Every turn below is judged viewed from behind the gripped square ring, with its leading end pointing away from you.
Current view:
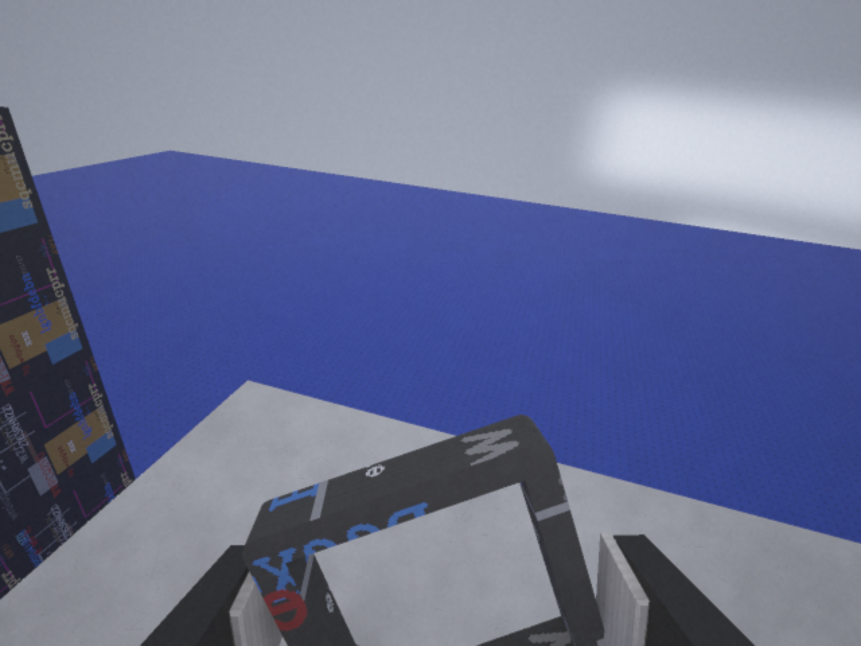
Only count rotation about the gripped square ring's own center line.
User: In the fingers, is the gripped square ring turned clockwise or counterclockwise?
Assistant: counterclockwise
